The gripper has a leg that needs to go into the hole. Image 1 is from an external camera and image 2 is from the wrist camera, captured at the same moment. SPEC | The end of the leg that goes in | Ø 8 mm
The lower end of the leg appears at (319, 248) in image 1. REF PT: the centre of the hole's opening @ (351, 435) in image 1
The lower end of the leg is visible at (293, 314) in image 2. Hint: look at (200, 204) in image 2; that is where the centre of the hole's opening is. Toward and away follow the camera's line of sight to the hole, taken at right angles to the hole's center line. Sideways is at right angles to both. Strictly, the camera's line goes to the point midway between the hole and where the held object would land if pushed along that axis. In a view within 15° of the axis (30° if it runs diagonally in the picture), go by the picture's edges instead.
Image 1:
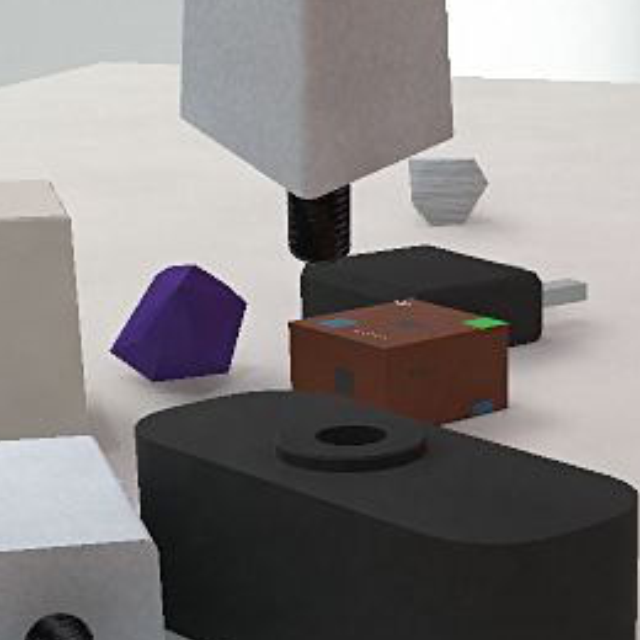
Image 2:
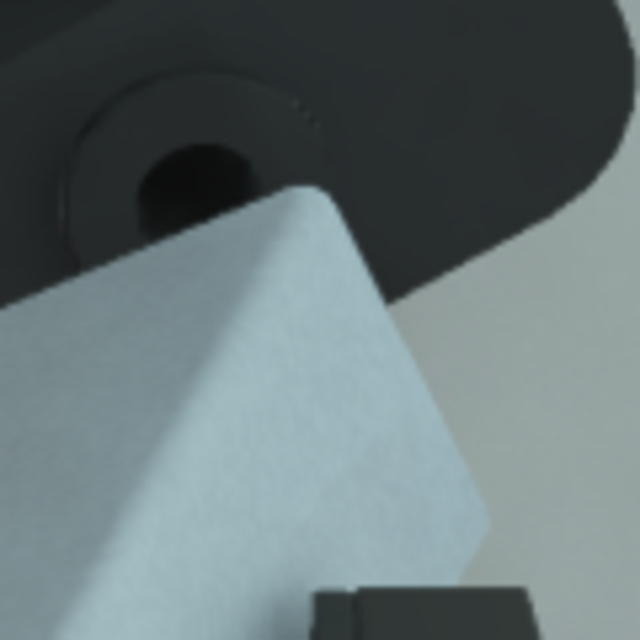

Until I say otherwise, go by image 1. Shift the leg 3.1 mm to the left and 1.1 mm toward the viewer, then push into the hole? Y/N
No. That move goes the wrong way. Swing the leg's tail end 24° away from the viewer, pivoting on its tip. Shift the leg 3.1 mm to the right and 1.1 mm toward the viewer. Then slide it straight in.
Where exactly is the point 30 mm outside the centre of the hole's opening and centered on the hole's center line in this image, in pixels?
(343, 204)
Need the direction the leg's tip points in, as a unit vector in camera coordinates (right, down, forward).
[-0.12, 0.72, 0.68]
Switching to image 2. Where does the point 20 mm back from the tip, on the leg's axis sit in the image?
(222, 443)
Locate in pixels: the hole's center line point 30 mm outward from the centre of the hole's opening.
(284, 396)
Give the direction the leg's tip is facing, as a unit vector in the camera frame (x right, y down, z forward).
[0.24, -0.49, 0.84]
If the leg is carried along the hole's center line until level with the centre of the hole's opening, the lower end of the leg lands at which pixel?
(224, 165)
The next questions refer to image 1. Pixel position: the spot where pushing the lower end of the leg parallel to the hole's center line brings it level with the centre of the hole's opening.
(326, 433)
